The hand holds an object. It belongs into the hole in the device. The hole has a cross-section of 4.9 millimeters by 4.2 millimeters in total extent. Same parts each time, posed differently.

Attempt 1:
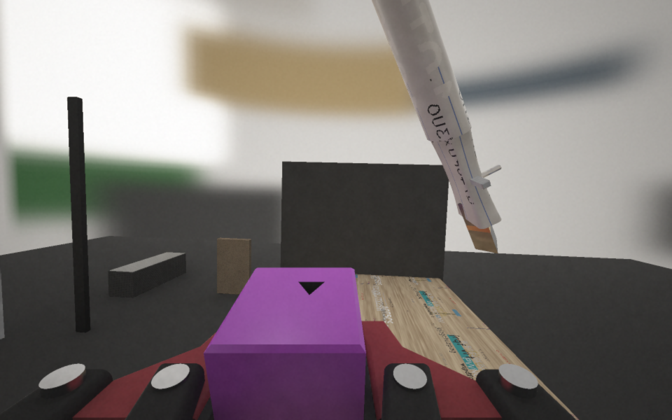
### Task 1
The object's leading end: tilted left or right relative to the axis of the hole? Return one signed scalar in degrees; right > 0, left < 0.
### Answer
26

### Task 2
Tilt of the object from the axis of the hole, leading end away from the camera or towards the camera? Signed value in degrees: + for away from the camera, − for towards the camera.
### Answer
12

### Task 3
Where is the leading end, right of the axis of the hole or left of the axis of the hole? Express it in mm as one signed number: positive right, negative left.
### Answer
29.5

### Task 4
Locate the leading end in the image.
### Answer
[490, 247]

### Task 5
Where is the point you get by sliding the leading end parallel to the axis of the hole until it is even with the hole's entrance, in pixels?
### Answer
[483, 284]

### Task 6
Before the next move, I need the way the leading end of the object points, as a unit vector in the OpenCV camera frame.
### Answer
[0.47, 0.83, 0.31]

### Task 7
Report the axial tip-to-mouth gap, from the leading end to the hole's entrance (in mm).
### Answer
7.0

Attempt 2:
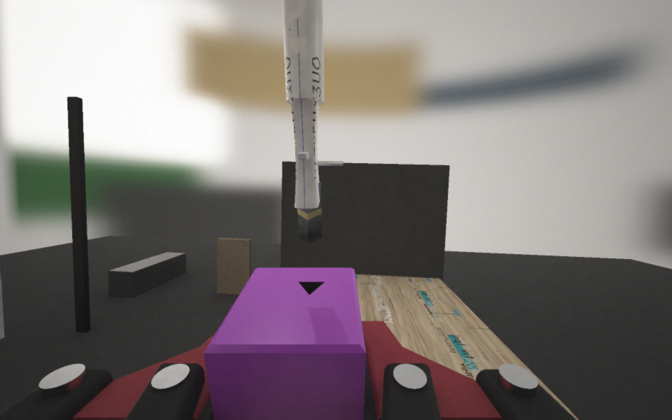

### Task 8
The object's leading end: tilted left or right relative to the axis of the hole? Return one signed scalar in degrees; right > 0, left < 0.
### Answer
0

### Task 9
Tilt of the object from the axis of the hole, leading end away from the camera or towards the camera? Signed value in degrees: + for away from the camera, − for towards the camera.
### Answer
0

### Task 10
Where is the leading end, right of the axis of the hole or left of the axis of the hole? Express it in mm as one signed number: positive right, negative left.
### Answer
0.0

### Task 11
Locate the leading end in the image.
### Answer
[309, 240]

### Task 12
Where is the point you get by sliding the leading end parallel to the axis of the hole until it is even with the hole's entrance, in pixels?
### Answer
[310, 285]

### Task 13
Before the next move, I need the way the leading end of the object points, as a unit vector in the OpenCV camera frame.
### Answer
[0.00, 0.96, 0.26]

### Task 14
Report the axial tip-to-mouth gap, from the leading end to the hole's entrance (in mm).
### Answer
8.6

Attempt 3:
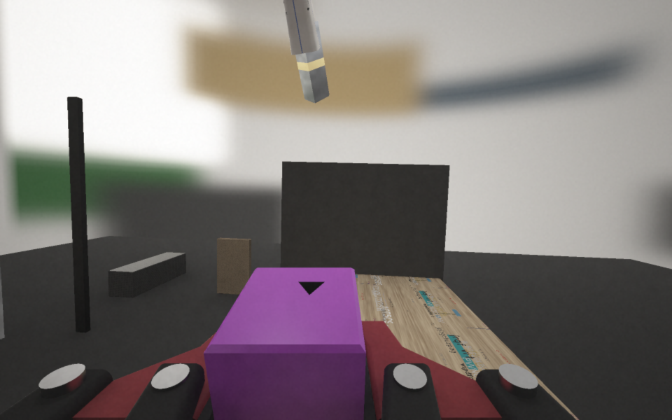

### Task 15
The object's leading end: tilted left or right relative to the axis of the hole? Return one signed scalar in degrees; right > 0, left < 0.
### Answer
10

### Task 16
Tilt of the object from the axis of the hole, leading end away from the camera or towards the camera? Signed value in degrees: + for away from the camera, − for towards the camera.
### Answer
20

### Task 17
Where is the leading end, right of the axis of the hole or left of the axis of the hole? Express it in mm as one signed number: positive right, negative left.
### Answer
1.6

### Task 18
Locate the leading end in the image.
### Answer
[316, 99]

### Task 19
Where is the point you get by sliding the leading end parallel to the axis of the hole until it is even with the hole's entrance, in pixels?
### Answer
[319, 279]

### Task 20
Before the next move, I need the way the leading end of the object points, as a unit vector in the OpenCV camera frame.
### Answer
[0.15, 0.80, 0.58]

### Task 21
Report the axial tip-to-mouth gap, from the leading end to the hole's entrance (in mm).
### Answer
30.6
